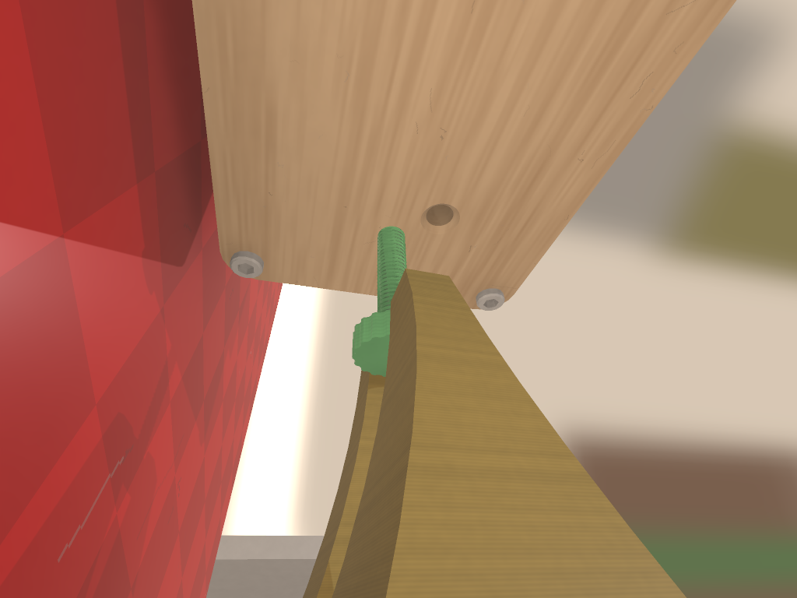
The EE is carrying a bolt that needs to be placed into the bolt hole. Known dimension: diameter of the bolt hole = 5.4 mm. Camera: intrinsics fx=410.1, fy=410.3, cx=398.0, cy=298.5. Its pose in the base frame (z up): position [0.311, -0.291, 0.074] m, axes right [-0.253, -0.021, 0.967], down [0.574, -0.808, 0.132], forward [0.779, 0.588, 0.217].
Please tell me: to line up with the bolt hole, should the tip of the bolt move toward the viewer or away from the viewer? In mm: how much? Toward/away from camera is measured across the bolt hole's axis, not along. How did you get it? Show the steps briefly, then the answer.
Tip at (391, 235), bolt hole at (440, 219)
Gap along the axis ≈ 7.4 mm
Pushed straight in, it lands at (390, 208)
Its miss has a component of 15.5 px toward the viewer
Scale that way ≈ 4.03 px/mm
Offset = 15.5 / 4.03 = 3.8 mm
Answer: Away, 3.8 mm

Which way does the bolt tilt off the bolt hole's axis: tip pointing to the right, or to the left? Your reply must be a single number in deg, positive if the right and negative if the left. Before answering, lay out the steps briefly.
Tip at (391, 235)
10 mm back along its center line: (392, 278)
If it were straight, that would be at (392, 277)
The difference has a component of 0.1 px to the left
At about 6.08 px/mm, that's 0.1 / 6.08 = 0.0 mm
Its rear end leans asin(0.0 / 10) = 0° that way
Answer: 0

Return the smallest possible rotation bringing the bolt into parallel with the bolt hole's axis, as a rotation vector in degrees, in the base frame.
[0, 0, 0]

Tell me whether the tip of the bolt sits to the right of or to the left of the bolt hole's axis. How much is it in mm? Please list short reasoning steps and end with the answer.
Tip at (391, 235), bolt hole at (440, 219)
Gap along the axis ≈ 7.4 mm
Pushed straight in, it lands at (390, 208)
Its miss has a component of 48.8 px to the left
Scale that way ≈ 5.18 px/mm
Offset = 48.8 / 5.18 = 9.4 mm
Answer: Left, 9.4 mm

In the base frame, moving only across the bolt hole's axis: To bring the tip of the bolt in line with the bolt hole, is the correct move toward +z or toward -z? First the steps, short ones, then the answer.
Move to the right ≈ 9.4 mm, along [-0.35, 0.01, 0.94]
Move away from the viewer ≈ 3.8 mm, along [0.94, -0.04, 0.35]
z: 9.4 × 0.94 + 3.8 × 0.35 = 10.2 mm
Answer: +z

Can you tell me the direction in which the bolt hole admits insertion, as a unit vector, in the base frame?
[0.04, 1.00, 0.00]

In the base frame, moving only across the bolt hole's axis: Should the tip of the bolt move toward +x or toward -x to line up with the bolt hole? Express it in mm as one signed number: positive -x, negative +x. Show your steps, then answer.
Move to the right ≈ 9.4 mm, along [-0.35, 0.01, 0.94]
Move away from the viewer ≈ 3.8 mm, along [0.94, -0.04, 0.35]
x: 9.4 × -0.35 + 3.8 × 0.94 = 0.3 mm
Answer: -0.3
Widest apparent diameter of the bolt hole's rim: 28 px
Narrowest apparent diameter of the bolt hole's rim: 21 px
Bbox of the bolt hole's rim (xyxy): [426, 208, 454, 229]
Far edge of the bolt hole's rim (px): (440, 229)
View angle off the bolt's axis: 43 deg
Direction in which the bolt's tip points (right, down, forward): [-0.03, -0.79, 0.62]
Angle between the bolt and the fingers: 0 deg
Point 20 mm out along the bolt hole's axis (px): (451, 299)
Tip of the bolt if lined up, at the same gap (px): (444, 246)
